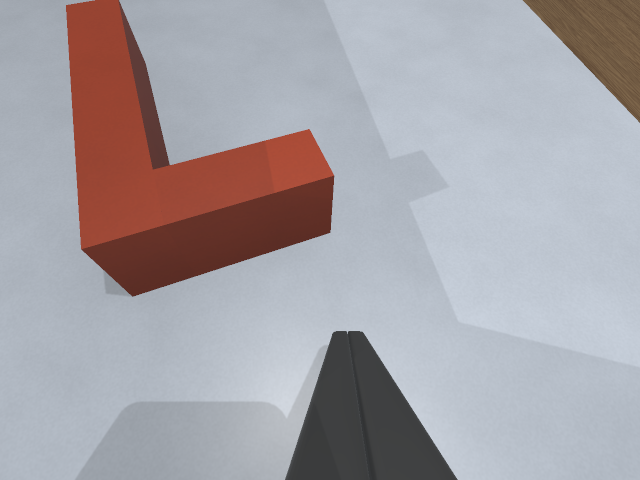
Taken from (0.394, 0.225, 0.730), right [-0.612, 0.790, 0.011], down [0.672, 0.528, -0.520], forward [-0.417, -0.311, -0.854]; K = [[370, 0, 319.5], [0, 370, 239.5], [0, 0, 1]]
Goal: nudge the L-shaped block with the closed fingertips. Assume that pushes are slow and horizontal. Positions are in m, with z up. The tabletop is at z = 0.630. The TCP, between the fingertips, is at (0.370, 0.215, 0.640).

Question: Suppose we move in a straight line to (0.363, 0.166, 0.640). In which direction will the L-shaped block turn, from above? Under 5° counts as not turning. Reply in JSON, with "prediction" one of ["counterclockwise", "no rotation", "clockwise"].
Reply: {"prediction": "no rotation"}

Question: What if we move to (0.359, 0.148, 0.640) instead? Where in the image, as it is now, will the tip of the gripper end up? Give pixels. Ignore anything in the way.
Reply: (191, 183)

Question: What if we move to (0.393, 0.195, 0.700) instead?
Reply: (80, 228)
